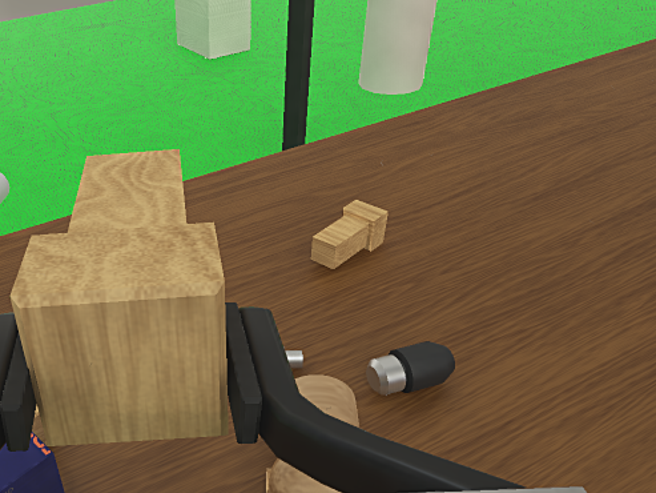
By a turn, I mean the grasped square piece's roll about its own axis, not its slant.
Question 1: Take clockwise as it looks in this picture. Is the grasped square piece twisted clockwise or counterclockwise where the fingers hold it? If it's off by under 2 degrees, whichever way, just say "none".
counterclockwise
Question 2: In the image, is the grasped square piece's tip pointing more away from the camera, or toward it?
away
